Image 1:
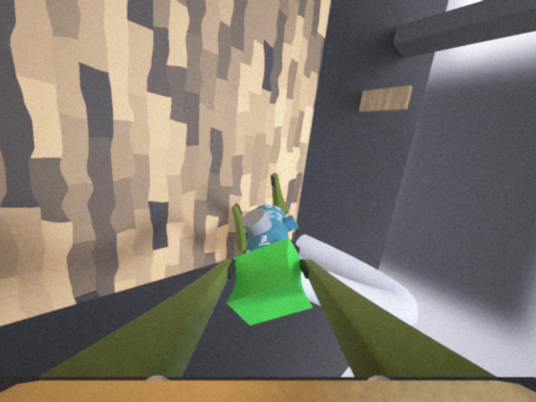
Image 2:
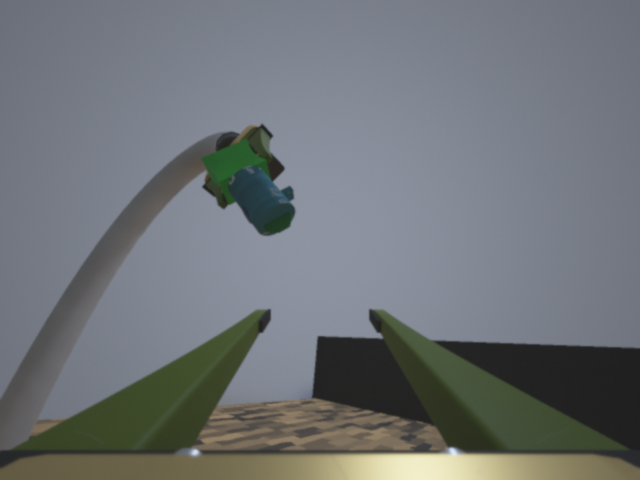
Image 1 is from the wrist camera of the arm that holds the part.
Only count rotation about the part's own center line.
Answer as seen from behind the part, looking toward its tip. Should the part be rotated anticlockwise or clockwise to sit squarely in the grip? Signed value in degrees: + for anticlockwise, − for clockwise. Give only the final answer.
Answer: -26

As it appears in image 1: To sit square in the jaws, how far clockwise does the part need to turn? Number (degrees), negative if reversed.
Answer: 26

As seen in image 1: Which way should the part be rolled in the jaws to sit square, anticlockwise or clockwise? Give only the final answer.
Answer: clockwise
